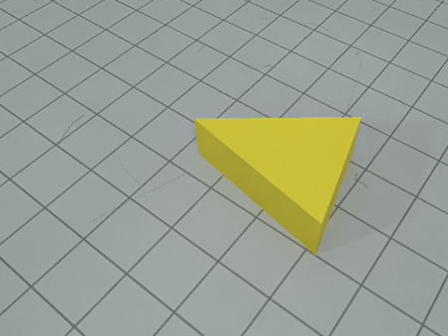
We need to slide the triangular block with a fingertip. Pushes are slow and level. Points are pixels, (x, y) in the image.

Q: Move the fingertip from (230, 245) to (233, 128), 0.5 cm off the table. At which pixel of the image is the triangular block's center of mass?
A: (289, 166)

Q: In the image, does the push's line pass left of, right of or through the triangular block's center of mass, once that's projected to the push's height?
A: Left of it

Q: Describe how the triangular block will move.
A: It slides, and turns clockwise by about 40° (seen from above).
